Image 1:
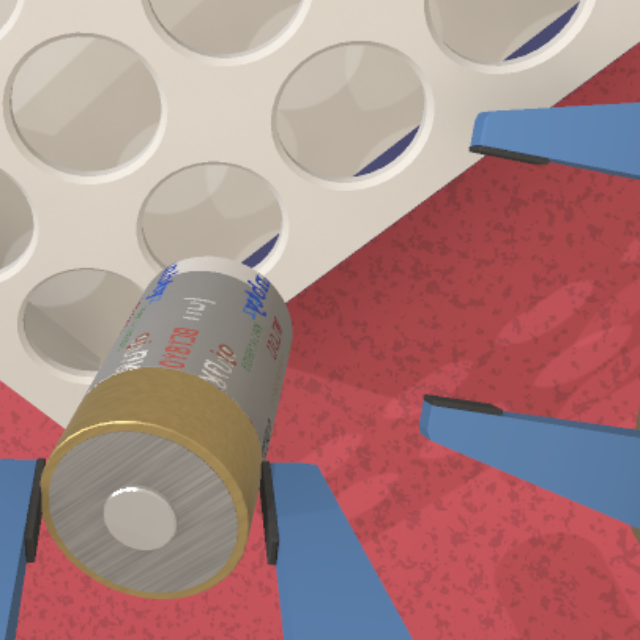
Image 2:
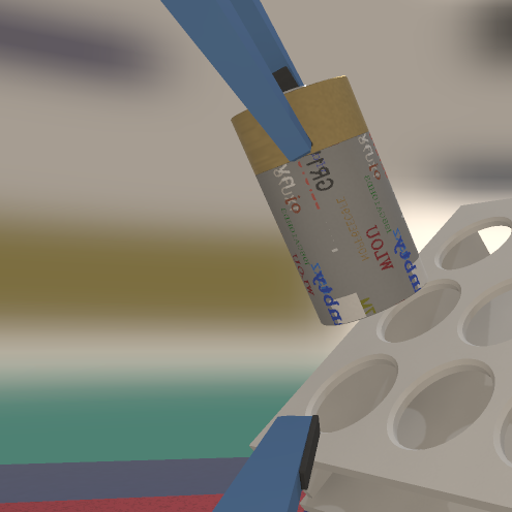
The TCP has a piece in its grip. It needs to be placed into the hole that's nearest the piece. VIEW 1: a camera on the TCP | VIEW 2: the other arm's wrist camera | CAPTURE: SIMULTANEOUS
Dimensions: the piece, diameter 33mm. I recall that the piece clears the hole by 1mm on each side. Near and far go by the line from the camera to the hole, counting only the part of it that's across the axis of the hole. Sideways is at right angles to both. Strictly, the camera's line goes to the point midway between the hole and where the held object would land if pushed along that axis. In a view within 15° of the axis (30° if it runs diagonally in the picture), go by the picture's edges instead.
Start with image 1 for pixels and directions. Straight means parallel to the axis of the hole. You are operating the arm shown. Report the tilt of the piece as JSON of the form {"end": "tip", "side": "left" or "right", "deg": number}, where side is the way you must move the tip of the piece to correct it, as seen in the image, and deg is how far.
{"end": "tip", "side": "left", "deg": 12}
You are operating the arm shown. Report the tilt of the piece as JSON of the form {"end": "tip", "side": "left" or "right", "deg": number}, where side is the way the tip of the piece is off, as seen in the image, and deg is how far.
{"end": "tip", "side": "right", "deg": 12}
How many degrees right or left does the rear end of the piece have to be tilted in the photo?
12° right.
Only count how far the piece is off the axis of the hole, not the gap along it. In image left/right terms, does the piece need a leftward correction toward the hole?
No
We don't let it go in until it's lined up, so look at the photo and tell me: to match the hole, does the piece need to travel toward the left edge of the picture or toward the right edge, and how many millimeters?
Toward the right edge, 1 mm
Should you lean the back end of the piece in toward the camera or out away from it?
away
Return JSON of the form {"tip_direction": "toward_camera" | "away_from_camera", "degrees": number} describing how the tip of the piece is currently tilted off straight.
{"tip_direction": "away_from_camera", "degrees": 9}
